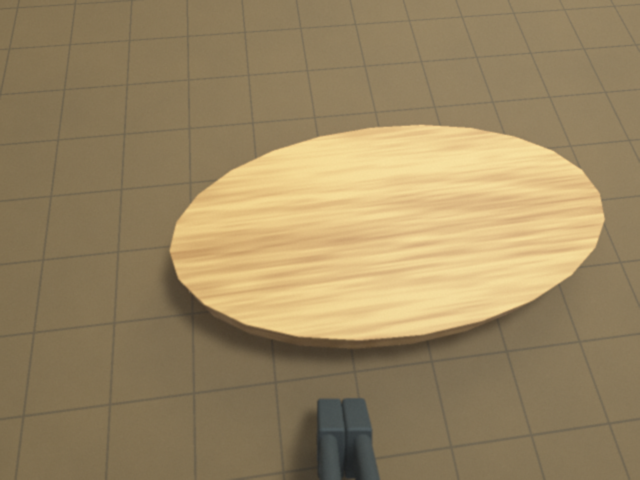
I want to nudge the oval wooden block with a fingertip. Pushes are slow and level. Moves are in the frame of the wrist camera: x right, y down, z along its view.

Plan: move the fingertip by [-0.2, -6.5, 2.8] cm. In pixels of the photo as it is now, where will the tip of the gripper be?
[330, 202]

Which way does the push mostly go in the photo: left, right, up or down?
up

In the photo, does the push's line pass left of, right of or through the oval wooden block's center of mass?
Left of it

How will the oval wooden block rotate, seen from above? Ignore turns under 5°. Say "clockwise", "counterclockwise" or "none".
clockwise

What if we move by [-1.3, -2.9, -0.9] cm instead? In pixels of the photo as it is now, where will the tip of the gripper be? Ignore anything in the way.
[293, 326]

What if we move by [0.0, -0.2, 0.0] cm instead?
[340, 414]
